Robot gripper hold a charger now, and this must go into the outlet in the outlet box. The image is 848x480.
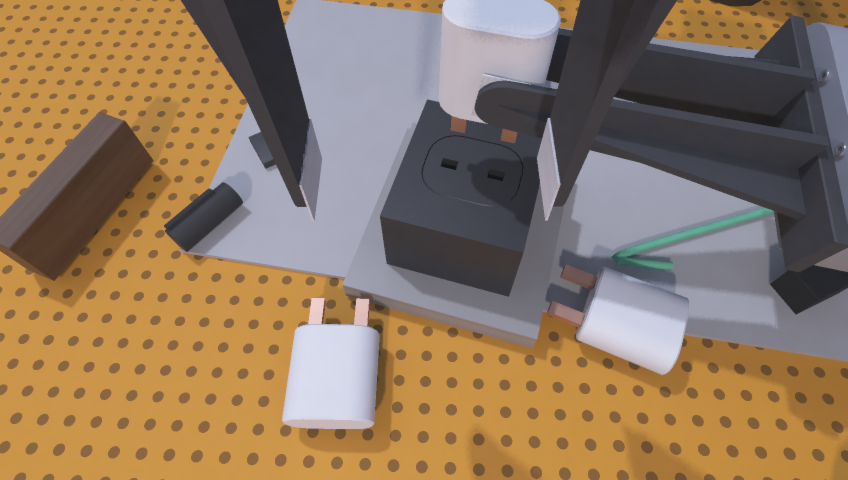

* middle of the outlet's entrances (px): (472, 169)
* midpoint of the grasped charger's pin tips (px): (483, 134)
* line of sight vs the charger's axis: 44°
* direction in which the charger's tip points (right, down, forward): [-0.01, 0.53, 0.85]
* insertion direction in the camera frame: [0.00, 0.50, 0.87]
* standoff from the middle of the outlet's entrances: 18.6 mm
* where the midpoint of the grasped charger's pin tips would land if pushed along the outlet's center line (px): (479, 161)

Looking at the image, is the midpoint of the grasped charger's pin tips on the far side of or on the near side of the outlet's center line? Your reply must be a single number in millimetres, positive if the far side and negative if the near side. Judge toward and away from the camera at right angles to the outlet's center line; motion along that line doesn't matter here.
5.2

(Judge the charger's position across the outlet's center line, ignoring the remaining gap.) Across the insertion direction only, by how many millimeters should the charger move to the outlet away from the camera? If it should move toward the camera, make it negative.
-5.2 mm

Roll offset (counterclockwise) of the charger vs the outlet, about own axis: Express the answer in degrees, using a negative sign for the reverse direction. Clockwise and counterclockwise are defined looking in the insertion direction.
2

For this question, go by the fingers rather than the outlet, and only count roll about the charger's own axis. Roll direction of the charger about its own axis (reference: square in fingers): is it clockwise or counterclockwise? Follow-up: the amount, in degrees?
6° clockwise

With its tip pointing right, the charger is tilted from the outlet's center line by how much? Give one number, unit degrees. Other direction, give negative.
0

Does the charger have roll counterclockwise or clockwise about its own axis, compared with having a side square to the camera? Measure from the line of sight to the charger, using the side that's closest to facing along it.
clockwise

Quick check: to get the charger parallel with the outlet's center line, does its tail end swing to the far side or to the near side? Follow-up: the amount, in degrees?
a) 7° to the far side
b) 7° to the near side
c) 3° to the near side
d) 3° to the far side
c

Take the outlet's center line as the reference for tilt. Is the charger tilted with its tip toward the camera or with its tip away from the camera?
It's tilted 3° with its tip toward the camera.
